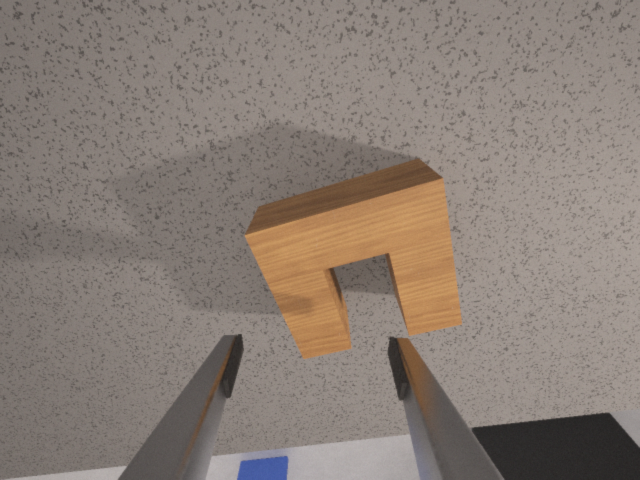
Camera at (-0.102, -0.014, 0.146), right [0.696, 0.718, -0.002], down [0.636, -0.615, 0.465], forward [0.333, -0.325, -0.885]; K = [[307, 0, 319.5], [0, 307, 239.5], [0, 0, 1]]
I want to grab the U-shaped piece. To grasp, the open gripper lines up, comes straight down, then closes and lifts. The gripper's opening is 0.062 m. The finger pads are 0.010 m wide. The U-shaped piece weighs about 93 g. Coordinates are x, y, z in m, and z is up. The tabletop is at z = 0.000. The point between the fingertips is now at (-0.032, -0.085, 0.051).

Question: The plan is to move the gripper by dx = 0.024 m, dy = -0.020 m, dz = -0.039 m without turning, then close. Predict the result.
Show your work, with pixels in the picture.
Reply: Open fingertips: (268, 330) and (374, 332)
Their height above the table: 0.012 m
Way in: clear.
The fingers overlap it by 0.021 m from their tips.
They meet a corner or a slope.
That's too steep for friction to hold.
Answer: It slips out as the fingers close.

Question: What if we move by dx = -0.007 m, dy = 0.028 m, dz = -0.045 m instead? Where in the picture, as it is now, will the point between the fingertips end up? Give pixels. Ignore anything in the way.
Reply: (344, 242)

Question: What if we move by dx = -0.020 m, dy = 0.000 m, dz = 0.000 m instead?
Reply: (281, 316)

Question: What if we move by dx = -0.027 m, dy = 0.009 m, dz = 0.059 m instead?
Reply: (254, 463)

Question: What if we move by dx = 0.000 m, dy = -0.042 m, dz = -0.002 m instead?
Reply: (252, 384)

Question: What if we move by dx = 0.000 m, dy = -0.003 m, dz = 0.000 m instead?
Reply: (310, 347)

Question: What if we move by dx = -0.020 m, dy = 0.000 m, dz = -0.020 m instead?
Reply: (286, 286)
